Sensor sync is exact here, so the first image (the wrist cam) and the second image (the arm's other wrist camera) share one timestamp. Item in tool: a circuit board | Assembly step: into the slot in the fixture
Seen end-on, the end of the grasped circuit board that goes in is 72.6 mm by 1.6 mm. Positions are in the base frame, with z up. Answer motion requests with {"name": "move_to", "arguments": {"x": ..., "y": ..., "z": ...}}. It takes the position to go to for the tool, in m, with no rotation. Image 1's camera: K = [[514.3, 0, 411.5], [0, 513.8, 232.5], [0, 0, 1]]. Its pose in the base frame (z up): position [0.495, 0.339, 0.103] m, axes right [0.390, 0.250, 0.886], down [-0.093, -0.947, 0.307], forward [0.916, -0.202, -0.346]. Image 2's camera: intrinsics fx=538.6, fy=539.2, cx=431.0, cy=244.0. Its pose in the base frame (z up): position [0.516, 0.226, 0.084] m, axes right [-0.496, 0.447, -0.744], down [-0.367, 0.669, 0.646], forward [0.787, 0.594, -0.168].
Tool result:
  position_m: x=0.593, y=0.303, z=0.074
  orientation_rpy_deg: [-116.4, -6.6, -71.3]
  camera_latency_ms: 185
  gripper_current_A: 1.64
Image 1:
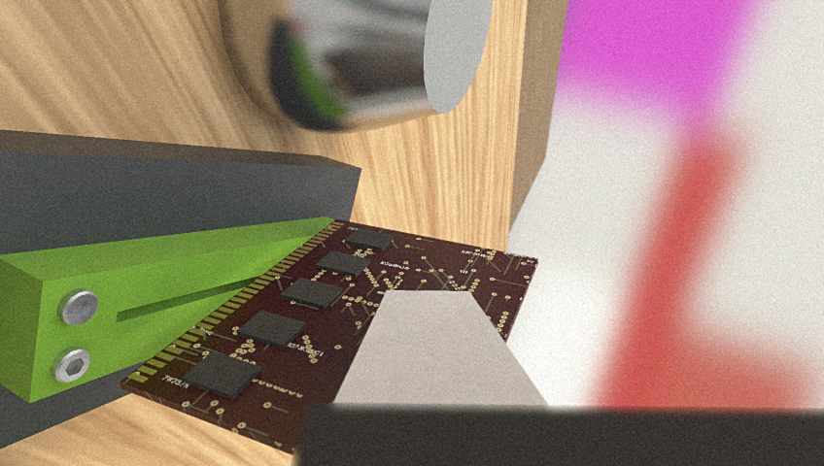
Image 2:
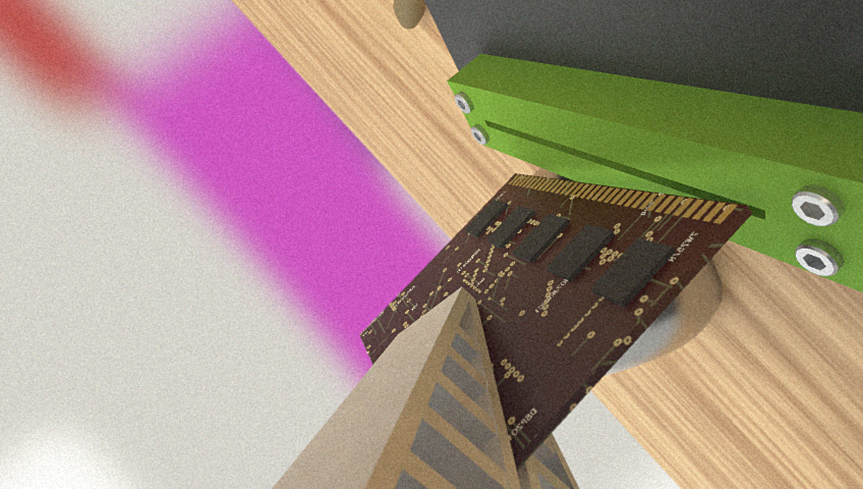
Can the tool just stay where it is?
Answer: {"name": "move_to", "arguments": {"x": 0.593, "y": 0.303, "z": 0.074}}

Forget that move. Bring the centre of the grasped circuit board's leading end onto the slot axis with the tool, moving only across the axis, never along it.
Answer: {"name": "move_to", "arguments": {"x": 0.598, "y": 0.301, "z": 0.074}}
